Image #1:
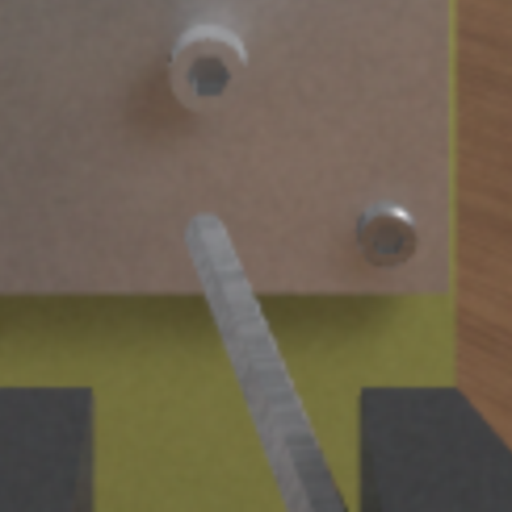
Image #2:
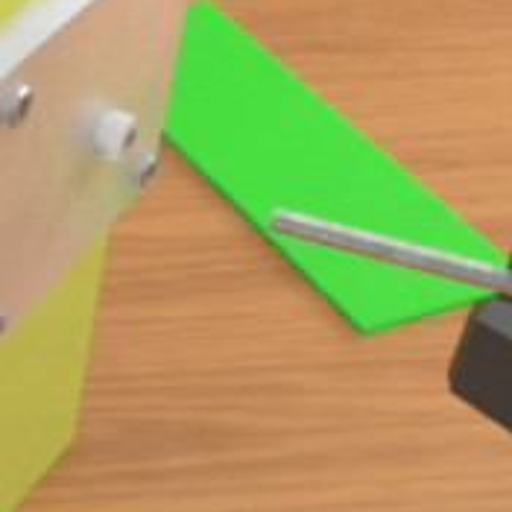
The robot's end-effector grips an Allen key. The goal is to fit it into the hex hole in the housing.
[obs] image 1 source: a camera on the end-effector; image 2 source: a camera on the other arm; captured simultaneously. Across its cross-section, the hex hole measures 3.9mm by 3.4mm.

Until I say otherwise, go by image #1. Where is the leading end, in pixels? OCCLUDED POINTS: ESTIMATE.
(204, 232)
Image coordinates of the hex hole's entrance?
(208, 76)
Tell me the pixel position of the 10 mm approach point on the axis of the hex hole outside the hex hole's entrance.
(206, 119)
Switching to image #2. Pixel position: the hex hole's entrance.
(129, 140)
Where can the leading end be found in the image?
(270, 218)
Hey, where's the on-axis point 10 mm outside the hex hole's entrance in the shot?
(195, 165)
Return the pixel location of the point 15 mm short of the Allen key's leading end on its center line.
(383, 248)
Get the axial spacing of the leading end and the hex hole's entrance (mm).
21.8
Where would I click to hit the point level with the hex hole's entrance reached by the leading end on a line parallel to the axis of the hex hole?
(125, 163)
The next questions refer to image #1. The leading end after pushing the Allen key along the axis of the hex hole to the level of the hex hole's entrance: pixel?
(207, 121)
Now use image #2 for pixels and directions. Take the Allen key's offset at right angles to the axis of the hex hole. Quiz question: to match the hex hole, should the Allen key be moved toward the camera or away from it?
Toward it
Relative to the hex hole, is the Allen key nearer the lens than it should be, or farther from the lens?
Farther
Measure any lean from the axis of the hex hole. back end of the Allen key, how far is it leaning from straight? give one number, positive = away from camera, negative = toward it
+10°
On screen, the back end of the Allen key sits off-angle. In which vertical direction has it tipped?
Up
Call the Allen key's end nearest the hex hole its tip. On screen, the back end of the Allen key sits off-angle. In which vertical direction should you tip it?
Down
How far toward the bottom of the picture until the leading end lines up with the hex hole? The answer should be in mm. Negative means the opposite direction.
-3.1
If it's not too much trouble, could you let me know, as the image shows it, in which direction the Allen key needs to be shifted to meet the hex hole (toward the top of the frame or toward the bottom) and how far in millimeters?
Toward the top of the frame, 3.1 mm
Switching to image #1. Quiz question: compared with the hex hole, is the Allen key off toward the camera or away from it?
Away from it
